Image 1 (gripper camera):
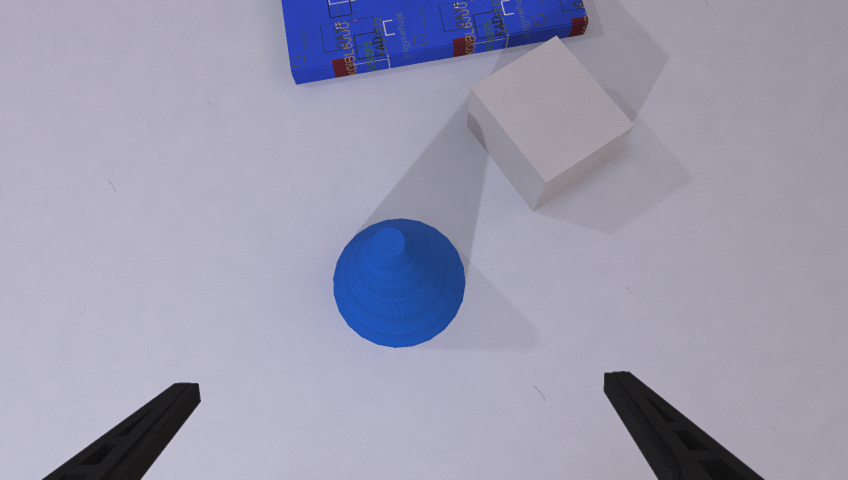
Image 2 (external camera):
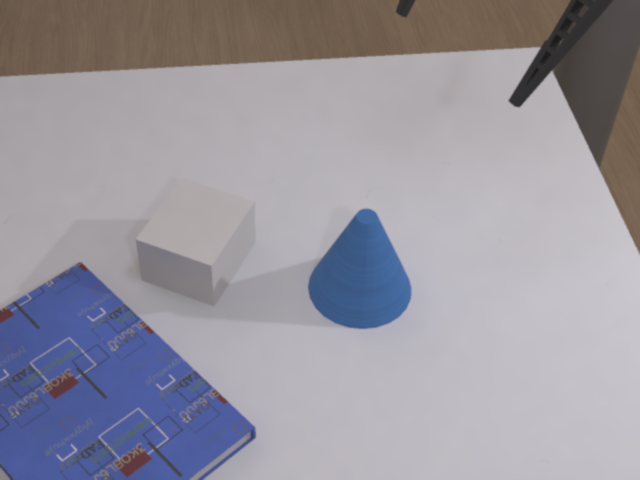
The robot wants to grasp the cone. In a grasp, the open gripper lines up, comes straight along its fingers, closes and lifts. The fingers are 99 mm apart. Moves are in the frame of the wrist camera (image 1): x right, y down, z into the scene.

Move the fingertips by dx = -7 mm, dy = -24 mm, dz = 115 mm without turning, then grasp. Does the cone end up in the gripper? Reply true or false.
false

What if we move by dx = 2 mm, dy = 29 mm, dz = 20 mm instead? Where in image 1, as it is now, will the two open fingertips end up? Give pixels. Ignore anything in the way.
[235, 478] and [590, 469]

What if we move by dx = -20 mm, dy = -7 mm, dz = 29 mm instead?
[170, 341] and [505, 332]

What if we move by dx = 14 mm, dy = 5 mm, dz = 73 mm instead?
[313, 354] and [581, 347]
